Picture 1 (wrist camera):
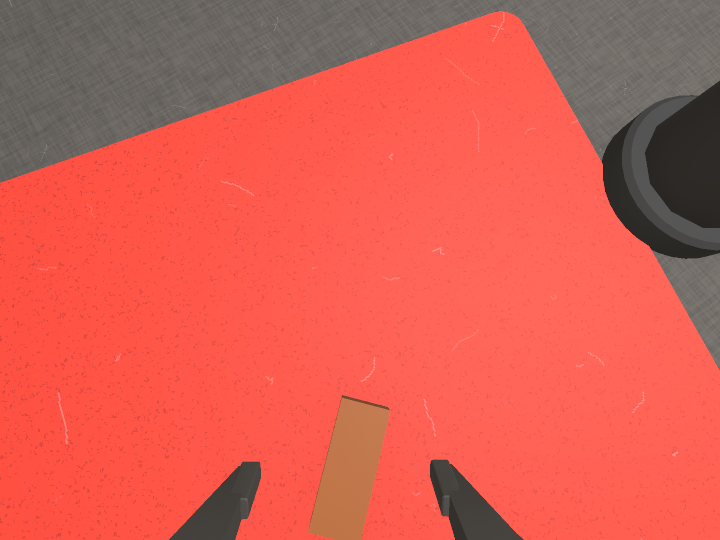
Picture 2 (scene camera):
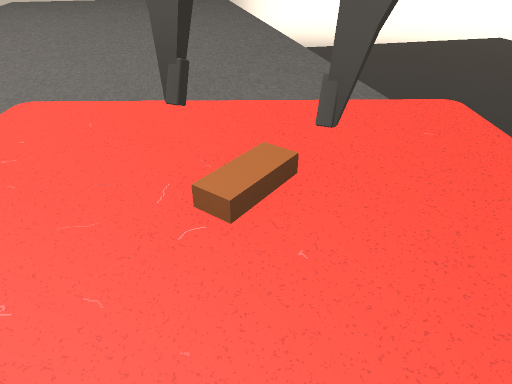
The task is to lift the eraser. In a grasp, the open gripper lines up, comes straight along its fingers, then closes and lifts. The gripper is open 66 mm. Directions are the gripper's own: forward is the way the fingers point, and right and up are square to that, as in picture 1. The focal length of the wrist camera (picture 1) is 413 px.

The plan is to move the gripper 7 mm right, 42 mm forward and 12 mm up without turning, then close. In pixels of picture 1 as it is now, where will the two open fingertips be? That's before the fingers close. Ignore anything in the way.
[293, 392] and [428, 392]

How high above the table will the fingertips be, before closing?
9 mm

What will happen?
A finger catches its edge, and pushes it aside.

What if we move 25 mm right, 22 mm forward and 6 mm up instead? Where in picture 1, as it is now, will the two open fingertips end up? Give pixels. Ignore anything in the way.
[327, 426] and [476, 425]

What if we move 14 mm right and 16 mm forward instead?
[302, 446] and [454, 444]
